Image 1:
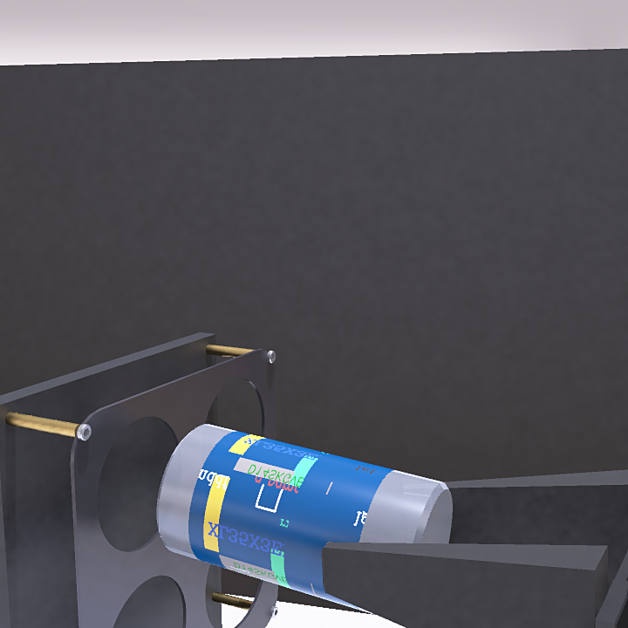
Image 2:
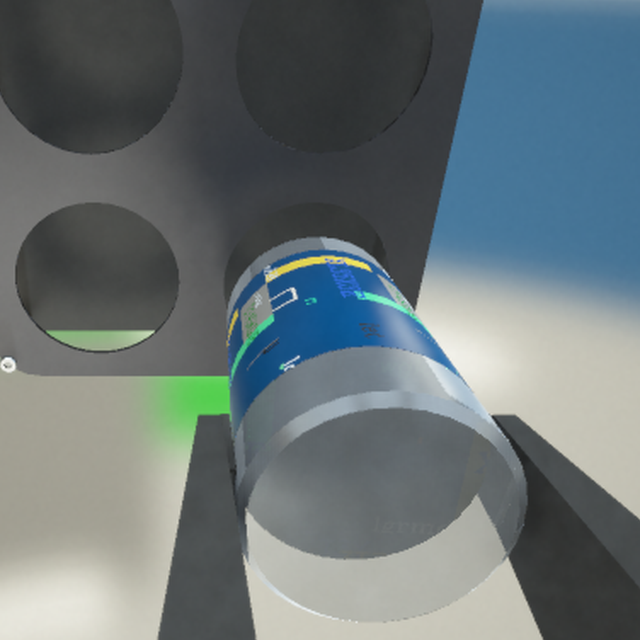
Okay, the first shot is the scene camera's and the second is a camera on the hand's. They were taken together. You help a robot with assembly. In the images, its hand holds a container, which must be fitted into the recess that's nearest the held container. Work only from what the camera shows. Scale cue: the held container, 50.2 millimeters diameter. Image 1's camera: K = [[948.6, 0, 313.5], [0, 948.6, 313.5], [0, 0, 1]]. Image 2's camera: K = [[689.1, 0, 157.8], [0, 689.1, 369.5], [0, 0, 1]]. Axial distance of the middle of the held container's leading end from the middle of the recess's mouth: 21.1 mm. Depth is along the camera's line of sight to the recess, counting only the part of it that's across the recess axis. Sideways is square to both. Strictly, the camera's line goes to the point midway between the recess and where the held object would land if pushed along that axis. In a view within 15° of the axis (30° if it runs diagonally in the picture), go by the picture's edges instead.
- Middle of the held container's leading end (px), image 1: (189, 486)
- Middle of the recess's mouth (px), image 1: (142, 483)
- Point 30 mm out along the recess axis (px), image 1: (205, 496)
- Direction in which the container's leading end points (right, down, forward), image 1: [-0.91, -0.17, 0.37]
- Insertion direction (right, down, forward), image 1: [-0.88, -0.08, 0.46]
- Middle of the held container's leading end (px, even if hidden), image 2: (309, 317)
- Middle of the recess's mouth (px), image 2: (305, 282)
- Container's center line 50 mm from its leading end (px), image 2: (335, 394)
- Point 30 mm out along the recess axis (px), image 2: (324, 325)
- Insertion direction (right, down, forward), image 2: [0.00, -0.53, 0.85]
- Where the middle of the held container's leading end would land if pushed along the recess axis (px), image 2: (297, 287)
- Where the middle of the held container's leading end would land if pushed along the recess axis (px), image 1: (145, 477)
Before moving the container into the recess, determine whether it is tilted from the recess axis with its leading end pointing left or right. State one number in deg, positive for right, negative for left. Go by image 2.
1
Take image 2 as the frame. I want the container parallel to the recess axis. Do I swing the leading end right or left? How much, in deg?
Left, 1°
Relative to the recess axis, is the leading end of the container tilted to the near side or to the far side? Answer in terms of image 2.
Far side
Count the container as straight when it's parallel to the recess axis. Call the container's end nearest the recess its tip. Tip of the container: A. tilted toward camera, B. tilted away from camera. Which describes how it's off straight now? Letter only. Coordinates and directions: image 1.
A
